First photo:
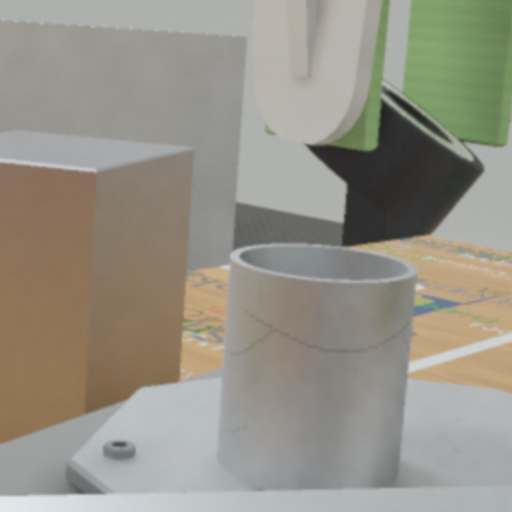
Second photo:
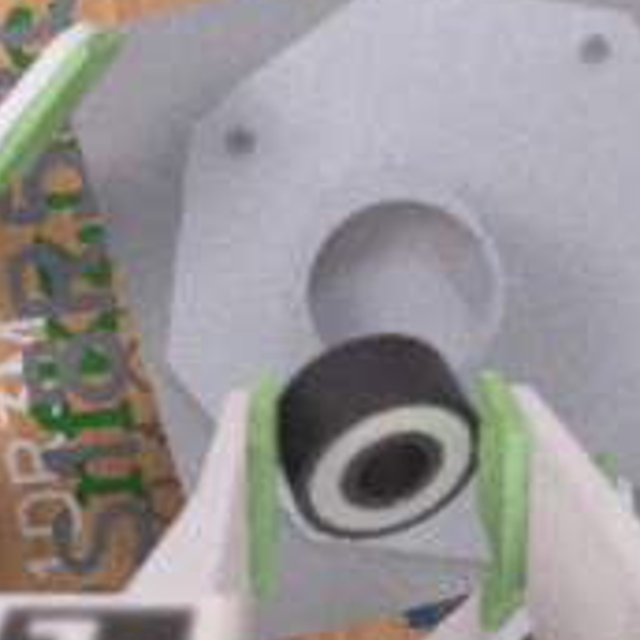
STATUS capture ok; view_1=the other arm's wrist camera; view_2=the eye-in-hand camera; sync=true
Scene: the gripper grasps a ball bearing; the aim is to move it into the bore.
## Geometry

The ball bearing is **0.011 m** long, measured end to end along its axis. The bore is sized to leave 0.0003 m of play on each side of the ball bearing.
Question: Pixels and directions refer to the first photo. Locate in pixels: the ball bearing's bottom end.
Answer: (362, 175)
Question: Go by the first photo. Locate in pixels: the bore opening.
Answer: (323, 261)
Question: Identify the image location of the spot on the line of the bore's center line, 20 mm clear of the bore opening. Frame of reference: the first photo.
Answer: (334, 125)
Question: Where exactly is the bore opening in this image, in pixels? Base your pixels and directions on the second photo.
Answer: (401, 294)
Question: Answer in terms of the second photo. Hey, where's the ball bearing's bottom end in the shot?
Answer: (361, 409)
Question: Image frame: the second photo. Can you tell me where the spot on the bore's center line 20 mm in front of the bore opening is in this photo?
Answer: (412, 329)
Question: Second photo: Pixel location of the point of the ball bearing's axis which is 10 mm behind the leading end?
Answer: (390, 466)
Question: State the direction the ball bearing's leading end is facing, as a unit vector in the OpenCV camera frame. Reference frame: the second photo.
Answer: [-0.33, -0.67, 0.67]
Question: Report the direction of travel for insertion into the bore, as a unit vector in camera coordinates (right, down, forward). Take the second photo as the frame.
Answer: [-0.03, -0.27, 0.96]
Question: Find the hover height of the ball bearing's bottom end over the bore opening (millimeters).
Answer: 14.5 mm
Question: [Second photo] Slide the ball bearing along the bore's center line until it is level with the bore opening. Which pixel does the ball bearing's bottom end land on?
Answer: (357, 378)
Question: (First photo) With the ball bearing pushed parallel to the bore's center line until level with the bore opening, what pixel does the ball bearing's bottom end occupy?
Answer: (353, 281)
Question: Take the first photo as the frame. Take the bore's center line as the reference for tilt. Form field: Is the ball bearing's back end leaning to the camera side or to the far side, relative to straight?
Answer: The back end leans 5.8° to the camera side.
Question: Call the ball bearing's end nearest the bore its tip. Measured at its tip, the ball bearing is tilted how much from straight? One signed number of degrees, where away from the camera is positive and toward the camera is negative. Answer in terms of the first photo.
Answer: +5.8°
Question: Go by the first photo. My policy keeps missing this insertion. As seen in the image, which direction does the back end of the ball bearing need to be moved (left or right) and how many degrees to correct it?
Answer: Left, 33.1 degrees
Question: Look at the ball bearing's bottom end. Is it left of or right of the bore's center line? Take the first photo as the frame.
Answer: Right
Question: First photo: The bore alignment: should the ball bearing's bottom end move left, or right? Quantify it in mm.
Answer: Left, 4.4 mm
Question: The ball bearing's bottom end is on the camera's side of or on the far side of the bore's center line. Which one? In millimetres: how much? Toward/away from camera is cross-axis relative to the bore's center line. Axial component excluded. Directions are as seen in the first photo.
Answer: Camera's side, 11.9 mm
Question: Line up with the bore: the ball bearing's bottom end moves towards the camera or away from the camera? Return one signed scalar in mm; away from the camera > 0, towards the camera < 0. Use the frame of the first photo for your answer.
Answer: 11.9
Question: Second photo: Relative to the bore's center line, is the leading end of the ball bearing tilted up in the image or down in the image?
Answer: Up
